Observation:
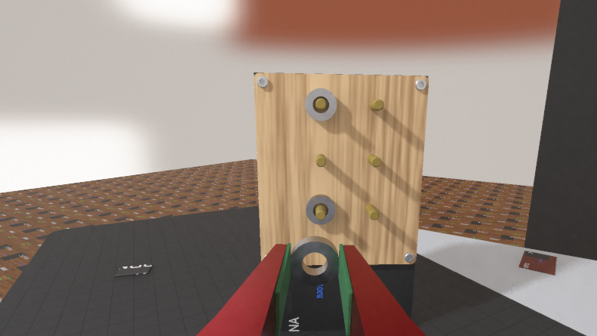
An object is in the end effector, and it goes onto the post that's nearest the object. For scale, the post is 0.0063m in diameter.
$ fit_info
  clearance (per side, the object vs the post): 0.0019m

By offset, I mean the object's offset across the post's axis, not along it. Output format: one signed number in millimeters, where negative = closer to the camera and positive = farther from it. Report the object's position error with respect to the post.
-3.6

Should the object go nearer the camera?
No

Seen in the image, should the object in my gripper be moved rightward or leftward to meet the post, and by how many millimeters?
Rightward, 3.4 mm
